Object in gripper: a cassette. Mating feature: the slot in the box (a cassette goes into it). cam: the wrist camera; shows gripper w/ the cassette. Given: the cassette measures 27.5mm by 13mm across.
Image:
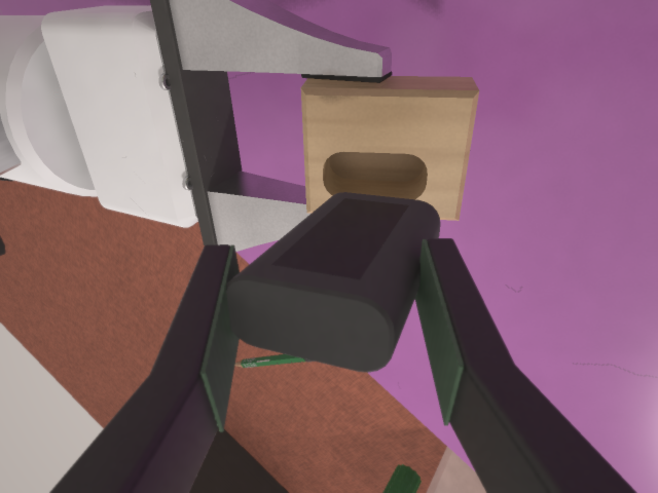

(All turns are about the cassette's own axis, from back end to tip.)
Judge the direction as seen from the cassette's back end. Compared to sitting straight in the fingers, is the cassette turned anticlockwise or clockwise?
Clockwise
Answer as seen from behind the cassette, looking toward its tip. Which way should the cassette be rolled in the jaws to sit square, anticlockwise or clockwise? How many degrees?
Anticlockwise, 2 degrees
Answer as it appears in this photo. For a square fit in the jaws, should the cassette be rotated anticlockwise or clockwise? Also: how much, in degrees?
Anticlockwise, 2 degrees
